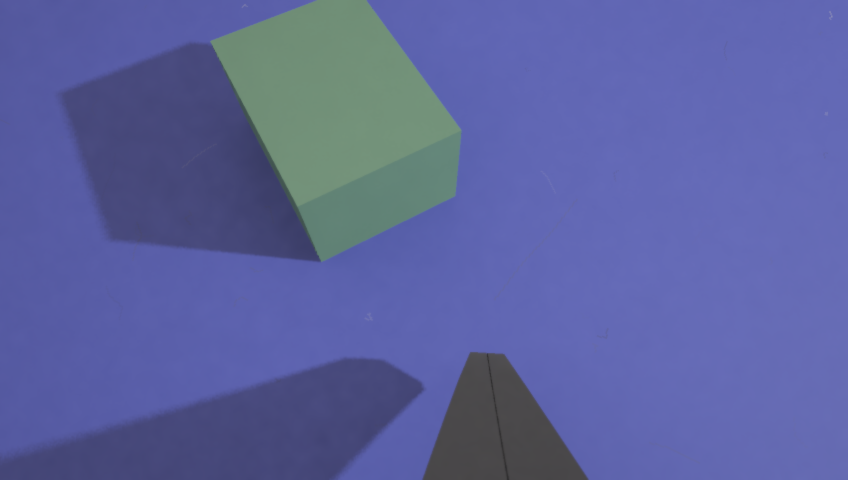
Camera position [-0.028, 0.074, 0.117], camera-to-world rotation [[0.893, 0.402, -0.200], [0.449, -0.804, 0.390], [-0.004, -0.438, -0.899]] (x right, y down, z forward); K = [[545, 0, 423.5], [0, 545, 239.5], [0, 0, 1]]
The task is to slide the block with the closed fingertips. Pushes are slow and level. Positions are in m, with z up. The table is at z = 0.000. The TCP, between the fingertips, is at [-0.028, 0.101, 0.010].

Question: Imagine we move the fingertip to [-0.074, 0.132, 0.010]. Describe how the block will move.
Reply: It slides along with almost no turn.

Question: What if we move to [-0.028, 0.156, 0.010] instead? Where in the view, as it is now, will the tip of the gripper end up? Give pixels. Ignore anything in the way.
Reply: [579, 157]

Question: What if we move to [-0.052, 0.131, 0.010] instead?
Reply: [441, 199]
